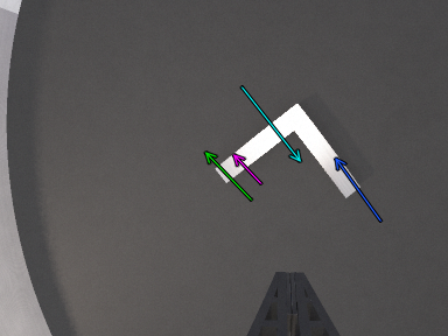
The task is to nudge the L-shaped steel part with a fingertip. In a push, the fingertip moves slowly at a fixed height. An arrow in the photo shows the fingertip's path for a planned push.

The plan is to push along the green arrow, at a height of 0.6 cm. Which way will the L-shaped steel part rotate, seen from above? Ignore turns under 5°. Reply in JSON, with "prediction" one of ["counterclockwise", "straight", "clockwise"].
{"prediction": "clockwise"}
